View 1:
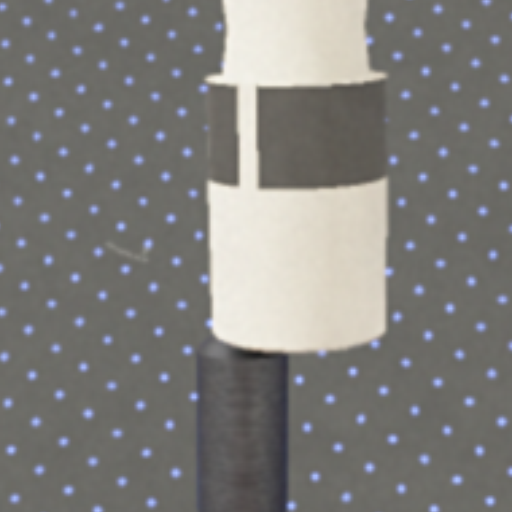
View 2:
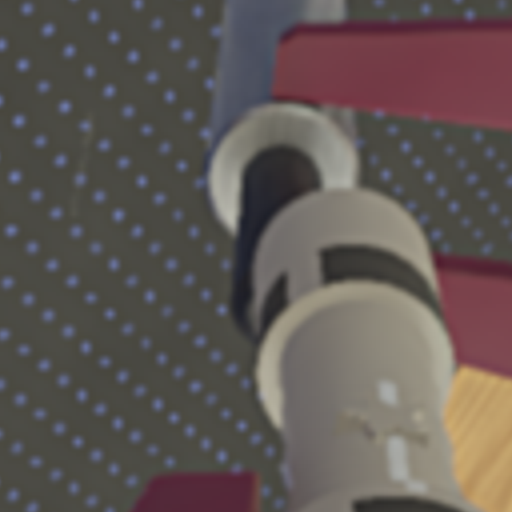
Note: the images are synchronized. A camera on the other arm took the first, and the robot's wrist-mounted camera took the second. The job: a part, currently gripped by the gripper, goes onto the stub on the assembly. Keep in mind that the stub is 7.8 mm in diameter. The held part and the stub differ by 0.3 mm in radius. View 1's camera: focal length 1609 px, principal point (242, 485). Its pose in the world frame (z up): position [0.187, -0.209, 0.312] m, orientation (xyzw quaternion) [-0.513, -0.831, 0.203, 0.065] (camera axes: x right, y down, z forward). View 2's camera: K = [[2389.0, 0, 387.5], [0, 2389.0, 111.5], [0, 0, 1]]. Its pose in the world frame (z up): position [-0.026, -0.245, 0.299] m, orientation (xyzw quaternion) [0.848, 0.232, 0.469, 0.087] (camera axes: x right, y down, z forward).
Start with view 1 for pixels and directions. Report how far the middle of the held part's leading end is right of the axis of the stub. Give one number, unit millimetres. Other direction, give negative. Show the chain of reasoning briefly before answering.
Leading end at (299, 332), stub at (242, 332)
Gap along the axis ≈ 0.9 mm
Pushed straight on, it lands at (299, 343)
Its miss has a component of 56.8 px right
Scale that way ≈ 12.2 px/mm
Offset = 56.8 / 12.2 = 4.7 mm
So: 4.7

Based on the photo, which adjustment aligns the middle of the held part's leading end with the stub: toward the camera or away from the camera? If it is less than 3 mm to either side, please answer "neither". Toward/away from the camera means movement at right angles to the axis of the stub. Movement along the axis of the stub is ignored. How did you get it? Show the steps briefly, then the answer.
View 1: leading end at (299, 332), stub at (242, 332)
View 2: leading end at (342, 269), stub at (278, 312)
Let g be the gap along the axis, d the offset away from view 1's camera, and s the offset to the right in view 1
s ≈ 4.7 mm
In view 1 it looks 0.0 mm out along the axis: 0.98 g + 0.2 d = 0.0
In view 2 it looks 4.9 mm across the axis (right is positive): -0.99 d + 0.12 s = 4.9
Solving: g = 0.9 mm, d = -4.4 mm
So: away
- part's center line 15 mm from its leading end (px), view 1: (297, 143)
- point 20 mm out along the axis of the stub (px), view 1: (242, 85)
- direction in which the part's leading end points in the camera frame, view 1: [0.02, 0.95, 0.33]
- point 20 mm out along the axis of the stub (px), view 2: (276, 413)
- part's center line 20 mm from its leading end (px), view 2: (356, 372)
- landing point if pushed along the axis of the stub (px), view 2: (342, 265)

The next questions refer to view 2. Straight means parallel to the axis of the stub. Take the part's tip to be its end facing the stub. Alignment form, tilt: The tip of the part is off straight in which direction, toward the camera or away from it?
The tip is off straight by 2° toward the camera.

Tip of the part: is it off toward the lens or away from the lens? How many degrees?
Toward the lens, 2°
